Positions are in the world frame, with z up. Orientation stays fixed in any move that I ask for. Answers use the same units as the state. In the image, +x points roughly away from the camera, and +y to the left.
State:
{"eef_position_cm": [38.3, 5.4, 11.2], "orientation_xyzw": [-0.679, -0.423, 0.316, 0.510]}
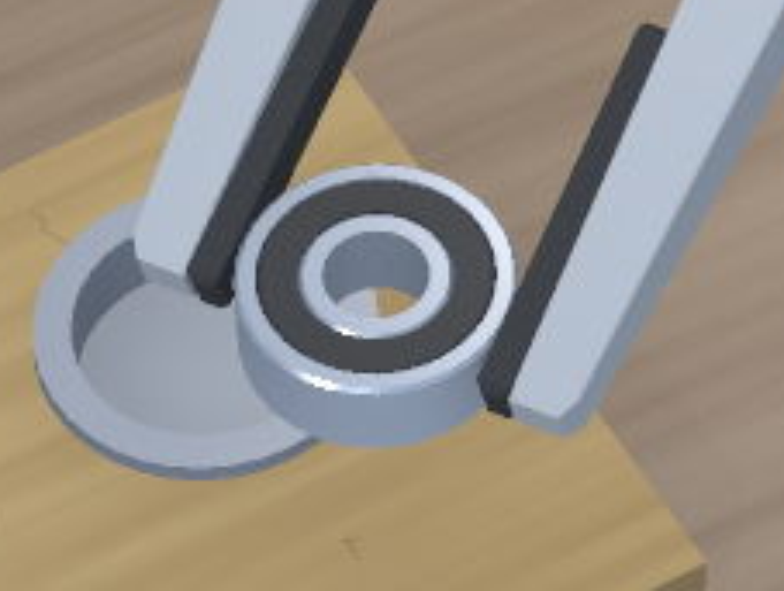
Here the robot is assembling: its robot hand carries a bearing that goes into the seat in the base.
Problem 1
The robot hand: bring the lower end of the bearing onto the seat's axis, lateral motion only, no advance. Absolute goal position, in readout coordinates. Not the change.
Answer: [39.7, 6.6, 11.2]
